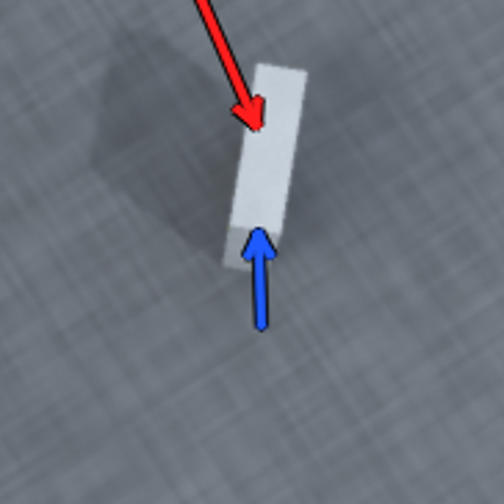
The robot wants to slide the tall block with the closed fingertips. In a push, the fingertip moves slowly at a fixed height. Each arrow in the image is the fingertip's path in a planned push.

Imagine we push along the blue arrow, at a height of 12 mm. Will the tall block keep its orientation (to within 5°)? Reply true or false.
true
